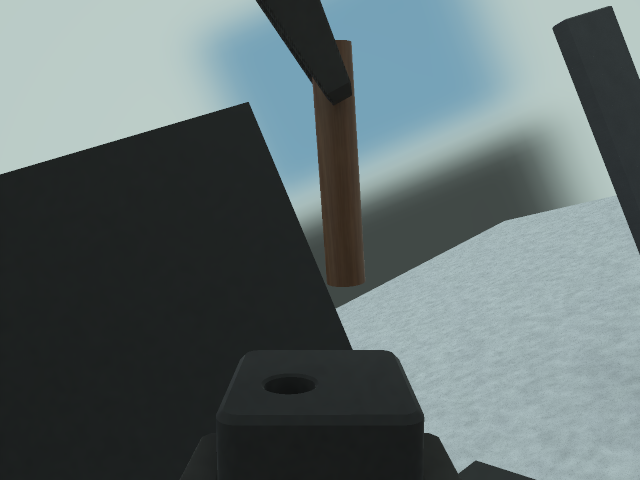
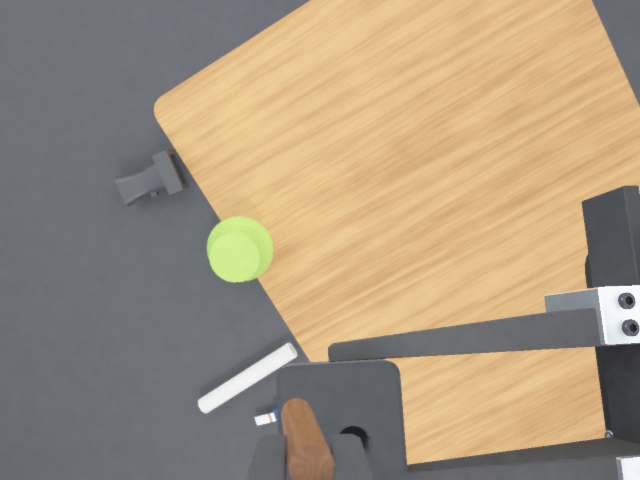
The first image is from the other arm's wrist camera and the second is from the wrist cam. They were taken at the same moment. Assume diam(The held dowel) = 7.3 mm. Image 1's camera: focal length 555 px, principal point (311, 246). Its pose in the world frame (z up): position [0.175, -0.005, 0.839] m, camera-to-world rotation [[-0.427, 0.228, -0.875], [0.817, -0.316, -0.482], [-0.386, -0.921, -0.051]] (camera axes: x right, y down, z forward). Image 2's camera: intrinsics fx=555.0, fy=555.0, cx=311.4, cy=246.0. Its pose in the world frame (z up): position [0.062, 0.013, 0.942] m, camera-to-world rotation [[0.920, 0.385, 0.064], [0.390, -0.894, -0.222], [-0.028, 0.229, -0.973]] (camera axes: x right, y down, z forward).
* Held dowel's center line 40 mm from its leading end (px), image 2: (310, 463)
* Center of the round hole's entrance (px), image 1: (289, 383)
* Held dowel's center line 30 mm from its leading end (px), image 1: (335, 118)
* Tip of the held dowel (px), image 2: (296, 414)
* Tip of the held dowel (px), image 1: (346, 281)
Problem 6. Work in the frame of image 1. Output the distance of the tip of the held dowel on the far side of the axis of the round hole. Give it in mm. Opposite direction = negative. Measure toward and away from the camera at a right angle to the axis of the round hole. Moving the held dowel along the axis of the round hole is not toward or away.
14
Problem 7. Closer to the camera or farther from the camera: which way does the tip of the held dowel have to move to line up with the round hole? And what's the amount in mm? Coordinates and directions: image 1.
Closer, 14 mm
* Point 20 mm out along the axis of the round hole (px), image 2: (360, 460)
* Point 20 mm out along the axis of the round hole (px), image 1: (288, 264)
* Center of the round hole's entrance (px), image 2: (353, 443)
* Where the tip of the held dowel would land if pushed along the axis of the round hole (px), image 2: (297, 406)
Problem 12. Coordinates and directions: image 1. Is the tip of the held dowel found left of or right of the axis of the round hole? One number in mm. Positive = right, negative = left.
10
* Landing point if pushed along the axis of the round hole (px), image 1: (346, 356)
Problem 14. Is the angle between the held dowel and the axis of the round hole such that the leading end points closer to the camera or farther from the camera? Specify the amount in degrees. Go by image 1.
Farther, 4°
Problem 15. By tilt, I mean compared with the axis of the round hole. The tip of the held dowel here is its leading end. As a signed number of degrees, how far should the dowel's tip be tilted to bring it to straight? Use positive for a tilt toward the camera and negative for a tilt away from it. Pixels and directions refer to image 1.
+4°
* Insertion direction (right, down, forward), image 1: [0.01, 0.99, 0.12]
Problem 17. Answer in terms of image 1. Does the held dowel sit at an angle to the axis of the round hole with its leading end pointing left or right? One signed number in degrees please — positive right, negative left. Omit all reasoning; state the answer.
4
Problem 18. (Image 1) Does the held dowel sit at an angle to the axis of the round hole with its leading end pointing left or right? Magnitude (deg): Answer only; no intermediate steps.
Right, 4°
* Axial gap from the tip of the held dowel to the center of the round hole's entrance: 15 mm
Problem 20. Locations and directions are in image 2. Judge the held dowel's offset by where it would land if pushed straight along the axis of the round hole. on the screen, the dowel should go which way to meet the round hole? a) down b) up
a
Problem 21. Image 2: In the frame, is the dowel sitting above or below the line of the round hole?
Above
